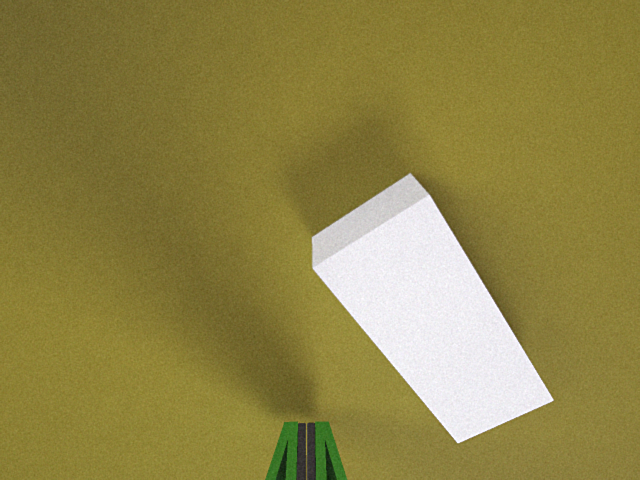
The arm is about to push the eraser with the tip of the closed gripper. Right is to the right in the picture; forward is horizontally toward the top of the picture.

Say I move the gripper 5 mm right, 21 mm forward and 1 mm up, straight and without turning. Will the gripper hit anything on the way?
No.
